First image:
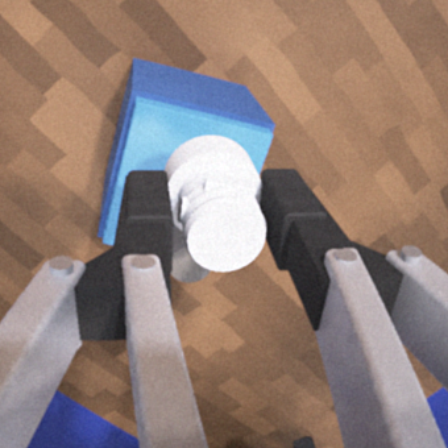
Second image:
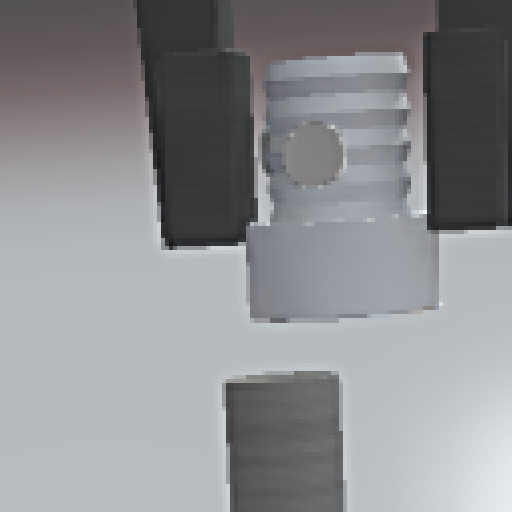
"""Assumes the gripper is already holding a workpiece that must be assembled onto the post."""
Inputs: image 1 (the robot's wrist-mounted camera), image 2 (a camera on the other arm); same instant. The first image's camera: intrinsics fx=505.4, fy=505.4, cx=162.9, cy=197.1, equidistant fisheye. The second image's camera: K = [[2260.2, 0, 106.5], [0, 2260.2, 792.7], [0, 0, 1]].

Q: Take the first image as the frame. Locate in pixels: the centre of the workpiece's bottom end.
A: (208, 177)
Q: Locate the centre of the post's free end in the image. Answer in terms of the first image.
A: (190, 265)
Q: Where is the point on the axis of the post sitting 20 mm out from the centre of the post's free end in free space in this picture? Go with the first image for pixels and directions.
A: (196, 303)
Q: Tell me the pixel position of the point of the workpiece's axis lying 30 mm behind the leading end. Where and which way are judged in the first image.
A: (224, 231)
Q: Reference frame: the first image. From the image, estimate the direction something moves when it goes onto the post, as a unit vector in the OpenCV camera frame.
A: [-0.05, -0.46, 0.89]
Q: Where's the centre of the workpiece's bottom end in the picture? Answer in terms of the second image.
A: (344, 313)
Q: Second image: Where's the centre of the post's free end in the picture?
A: (281, 377)
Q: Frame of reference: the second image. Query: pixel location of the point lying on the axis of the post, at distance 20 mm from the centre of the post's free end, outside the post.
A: (273, 212)
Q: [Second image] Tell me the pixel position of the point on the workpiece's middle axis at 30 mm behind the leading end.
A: (335, 85)
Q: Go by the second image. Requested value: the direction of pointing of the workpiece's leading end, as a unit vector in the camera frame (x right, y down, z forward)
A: [0.07, 0.96, 0.26]
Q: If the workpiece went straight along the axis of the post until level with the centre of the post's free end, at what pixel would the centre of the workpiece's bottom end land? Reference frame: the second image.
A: (346, 352)
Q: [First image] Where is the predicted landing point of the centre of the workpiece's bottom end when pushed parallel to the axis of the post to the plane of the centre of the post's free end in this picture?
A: (206, 170)
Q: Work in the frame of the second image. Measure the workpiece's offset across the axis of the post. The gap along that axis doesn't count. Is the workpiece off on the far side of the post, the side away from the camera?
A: Yes
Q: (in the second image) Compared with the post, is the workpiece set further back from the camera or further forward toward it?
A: Further back
